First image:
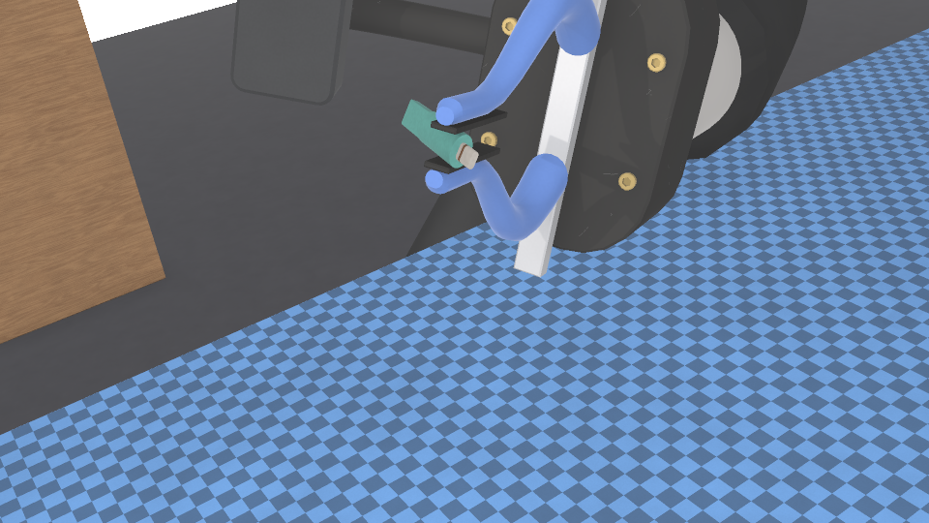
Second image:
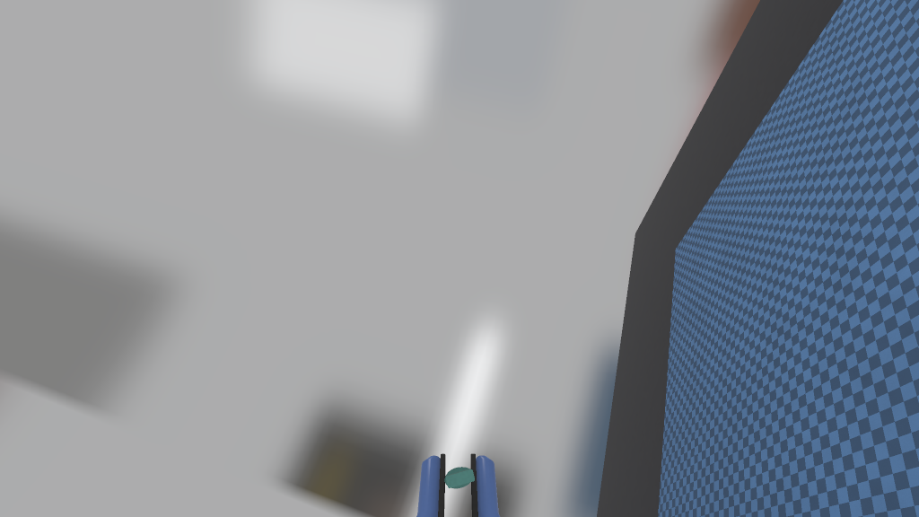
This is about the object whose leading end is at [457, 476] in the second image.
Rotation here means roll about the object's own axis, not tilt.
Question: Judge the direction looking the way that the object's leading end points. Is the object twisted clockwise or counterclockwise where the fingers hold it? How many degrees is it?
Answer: counterclockwise, 14 deg

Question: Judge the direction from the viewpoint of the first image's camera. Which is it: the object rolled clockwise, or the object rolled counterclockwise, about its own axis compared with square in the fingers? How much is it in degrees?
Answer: clockwise, 14 deg

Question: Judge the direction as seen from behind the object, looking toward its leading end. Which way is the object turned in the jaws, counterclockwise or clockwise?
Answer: counterclockwise

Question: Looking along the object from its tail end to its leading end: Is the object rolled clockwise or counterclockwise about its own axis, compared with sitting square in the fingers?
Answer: counterclockwise
